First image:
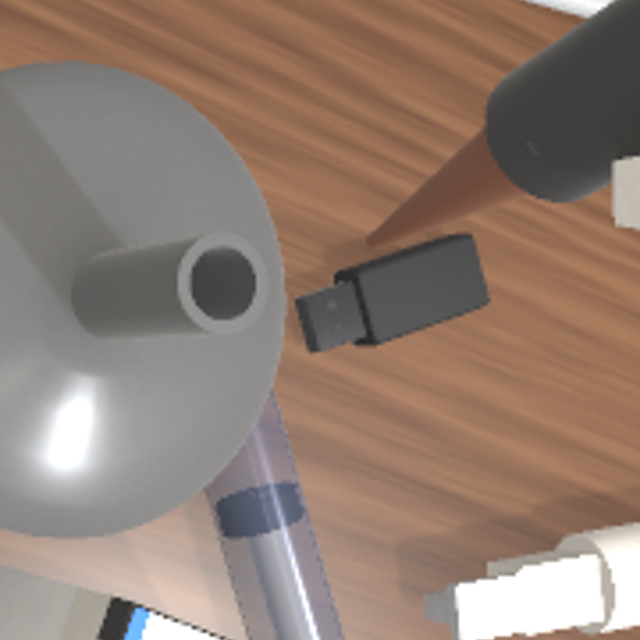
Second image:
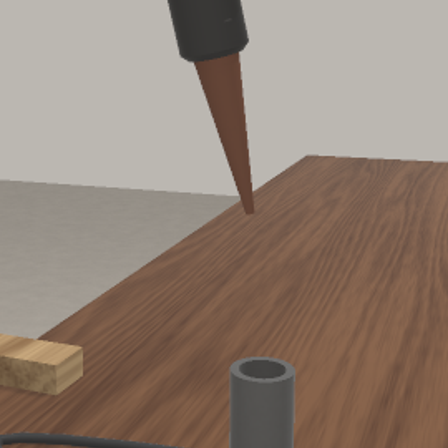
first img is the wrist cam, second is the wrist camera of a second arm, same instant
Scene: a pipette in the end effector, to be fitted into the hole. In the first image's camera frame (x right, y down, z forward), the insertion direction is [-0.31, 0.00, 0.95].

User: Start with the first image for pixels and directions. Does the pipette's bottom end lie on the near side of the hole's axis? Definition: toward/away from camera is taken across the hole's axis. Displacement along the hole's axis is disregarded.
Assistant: no
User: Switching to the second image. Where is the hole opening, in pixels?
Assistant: (262, 369)
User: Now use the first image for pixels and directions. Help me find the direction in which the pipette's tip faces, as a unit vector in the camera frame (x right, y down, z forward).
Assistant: [-0.22, 0.22, 0.95]
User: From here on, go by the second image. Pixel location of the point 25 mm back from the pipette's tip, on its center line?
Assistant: (215, 52)
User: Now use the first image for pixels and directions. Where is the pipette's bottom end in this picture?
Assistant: (373, 242)
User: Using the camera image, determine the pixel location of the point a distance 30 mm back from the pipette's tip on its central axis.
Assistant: (588, 109)
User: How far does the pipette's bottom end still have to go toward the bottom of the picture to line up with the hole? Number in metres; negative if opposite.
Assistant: 0.002
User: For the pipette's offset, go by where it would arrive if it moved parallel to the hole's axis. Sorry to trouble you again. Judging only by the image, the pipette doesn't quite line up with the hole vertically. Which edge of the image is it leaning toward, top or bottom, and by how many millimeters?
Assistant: Top, 2 mm
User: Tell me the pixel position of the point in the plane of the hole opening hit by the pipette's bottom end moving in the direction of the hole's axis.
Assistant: (230, 261)
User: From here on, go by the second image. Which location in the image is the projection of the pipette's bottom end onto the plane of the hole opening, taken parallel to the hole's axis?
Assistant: (248, 366)
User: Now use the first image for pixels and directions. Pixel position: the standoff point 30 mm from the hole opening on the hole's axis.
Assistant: (404, 262)
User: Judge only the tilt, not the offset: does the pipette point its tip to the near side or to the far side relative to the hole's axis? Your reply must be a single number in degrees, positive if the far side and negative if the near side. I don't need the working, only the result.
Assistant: 3
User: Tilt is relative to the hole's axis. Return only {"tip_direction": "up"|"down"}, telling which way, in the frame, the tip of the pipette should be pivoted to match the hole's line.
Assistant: {"tip_direction": "up"}
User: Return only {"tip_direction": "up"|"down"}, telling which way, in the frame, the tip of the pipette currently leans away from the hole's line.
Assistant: {"tip_direction": "down"}
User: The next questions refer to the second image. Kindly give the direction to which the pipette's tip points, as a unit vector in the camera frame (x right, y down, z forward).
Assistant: [0.22, 0.95, 0.22]
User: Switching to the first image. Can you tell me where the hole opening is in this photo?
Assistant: (223, 283)
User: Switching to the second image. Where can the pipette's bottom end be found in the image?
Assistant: (250, 213)
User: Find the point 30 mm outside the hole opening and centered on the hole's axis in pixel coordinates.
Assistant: (265, 177)
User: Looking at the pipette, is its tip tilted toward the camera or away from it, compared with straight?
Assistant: away
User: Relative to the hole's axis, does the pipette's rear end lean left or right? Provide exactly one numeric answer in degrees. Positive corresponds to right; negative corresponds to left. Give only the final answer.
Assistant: -12
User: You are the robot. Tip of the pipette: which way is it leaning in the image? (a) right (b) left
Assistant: a
